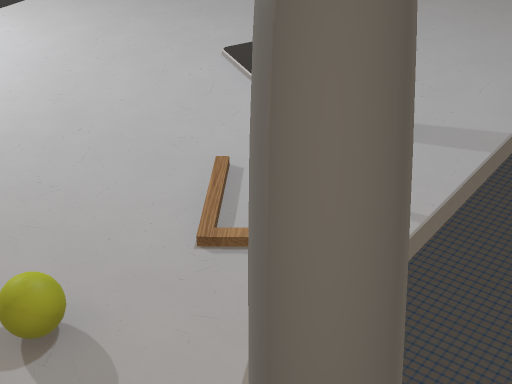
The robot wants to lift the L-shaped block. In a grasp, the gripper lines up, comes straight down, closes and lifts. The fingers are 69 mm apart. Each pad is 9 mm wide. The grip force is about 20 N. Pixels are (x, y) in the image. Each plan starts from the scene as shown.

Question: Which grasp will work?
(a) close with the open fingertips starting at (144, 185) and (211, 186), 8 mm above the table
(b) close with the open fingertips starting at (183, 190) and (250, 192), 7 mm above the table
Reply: (b)

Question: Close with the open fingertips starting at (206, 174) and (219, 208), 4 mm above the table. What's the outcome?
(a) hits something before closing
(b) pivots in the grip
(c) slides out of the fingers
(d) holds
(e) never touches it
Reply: a

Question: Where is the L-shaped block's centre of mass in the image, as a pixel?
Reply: (231, 211)

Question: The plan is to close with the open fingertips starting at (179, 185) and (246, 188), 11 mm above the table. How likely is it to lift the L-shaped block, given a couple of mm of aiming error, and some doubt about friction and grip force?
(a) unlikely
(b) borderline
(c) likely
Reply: b
